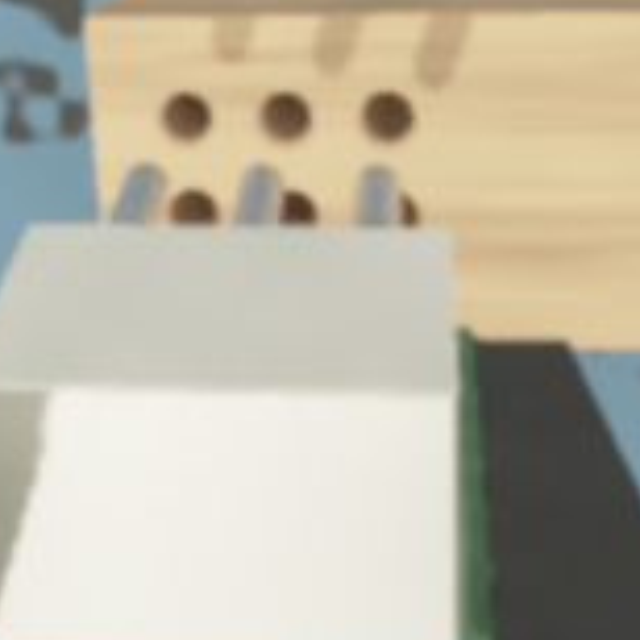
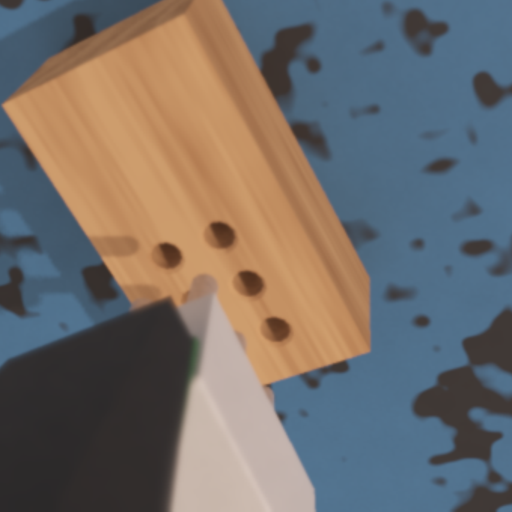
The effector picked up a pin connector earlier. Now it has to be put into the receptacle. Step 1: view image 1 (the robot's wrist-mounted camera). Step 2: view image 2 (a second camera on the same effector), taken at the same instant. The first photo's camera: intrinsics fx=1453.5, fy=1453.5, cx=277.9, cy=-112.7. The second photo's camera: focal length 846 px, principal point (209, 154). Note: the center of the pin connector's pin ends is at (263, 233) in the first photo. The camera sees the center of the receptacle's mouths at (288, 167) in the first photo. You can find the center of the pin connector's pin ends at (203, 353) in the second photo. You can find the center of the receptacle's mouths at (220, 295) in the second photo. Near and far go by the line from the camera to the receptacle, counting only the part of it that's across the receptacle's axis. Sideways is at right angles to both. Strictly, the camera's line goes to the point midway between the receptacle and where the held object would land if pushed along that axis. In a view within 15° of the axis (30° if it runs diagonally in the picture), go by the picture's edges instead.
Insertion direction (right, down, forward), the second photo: [0.16, -0.43, 0.89]
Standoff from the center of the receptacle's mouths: 12.8 mm
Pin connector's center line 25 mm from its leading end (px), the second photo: (178, 496)
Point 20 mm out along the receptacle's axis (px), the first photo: (234, 277)

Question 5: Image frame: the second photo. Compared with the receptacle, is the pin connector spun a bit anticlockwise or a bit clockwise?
clockwise

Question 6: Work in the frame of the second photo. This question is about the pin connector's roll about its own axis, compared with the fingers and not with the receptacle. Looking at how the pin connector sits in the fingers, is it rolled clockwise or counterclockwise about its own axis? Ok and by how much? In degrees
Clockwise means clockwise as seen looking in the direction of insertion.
0 degrees

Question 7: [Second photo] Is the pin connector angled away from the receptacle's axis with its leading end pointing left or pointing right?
Left
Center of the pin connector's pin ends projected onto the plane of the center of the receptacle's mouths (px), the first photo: (295, 167)
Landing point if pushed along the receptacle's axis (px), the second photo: (219, 292)
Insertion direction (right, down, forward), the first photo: [0.18, -0.17, 0.97]
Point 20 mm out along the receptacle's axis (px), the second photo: (194, 398)

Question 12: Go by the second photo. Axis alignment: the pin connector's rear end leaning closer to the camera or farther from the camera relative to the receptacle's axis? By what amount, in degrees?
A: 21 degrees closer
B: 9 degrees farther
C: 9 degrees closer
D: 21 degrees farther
C

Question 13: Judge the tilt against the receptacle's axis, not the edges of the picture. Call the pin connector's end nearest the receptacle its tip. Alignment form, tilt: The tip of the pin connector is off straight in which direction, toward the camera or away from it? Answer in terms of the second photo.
The tip is off straight by 9° away from the camera.
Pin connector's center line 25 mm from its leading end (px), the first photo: (220, 481)
